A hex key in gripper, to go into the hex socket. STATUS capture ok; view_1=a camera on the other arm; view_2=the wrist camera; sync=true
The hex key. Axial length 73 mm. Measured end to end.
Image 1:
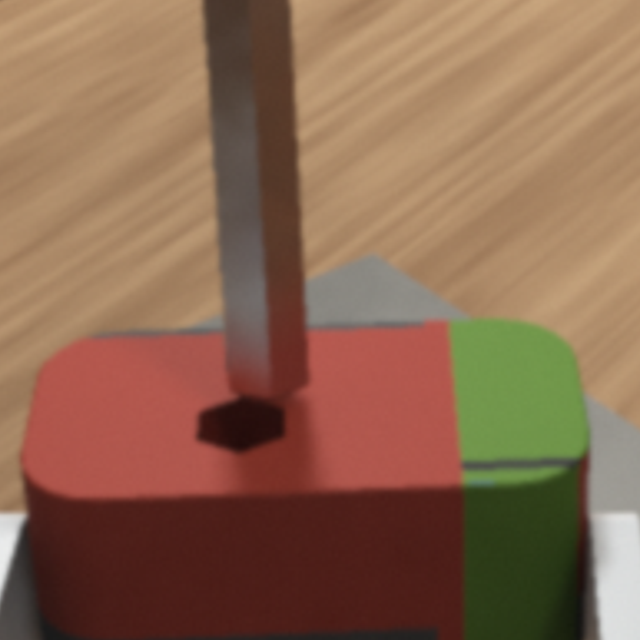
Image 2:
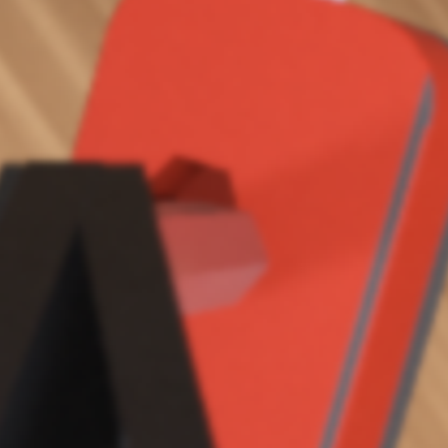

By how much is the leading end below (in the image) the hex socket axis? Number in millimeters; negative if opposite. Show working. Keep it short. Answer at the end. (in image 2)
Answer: Leading end at [218, 253], hex socket at [189, 209]
Gap along the axis ≈ 1.4 mm
Pushed straight in, it lands at [225, 253]
Its miss has a component of 42.6 px down in the image
Scale that way ≈ 17.82 px/mm
Offset = 42.6 / 17.82 = 2.4 mm
=> 2.4

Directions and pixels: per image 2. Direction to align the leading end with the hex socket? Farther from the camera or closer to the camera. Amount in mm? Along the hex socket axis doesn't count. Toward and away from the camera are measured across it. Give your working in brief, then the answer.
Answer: Image 2: leading end at [218, 253], hex socket at [189, 209]
Image 1: leading end at [267, 382], hex socket at [241, 424]
Let g be the gap along the axis, d the offset away from image 2's camera, and s the offset downward in image 2
s ≈ 2.4 mm
In image 2 it looks -1.7 mm out along the axis: 0.31 g + 0.95 d - 0.02 s = -1.7
In image 1 it looks 2.6 mm out along the axis: 0.82 g - 0.55 d + 0.12 s = 2.6
Solving: g = 1.4 mm, d = -2.2 mm
=> Farther, 2.2 mm

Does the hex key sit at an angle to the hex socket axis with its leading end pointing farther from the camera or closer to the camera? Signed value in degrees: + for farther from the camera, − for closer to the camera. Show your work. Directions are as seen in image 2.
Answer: If it were straight, the hex key would be seen about 17° from end-on
It's seen about 12° from end-on
Its back end leans 17 - 12 = 5° closer to the camera, so its leading end points farther from the camera
=> 5

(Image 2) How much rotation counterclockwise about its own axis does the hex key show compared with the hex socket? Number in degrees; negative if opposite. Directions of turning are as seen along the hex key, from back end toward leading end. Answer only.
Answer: 6

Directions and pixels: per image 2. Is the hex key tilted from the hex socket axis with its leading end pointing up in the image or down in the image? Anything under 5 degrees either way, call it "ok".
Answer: ok
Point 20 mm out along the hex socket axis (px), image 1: [223, 146]
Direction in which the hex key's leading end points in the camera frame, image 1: [0.02, 0.93, 0.37]
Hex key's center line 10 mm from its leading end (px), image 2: [178, 257]
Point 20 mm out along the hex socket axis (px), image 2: [60, 204]
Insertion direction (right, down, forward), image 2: [0.10, -0.07, 0.99]
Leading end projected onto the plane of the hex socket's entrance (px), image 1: [268, 399]
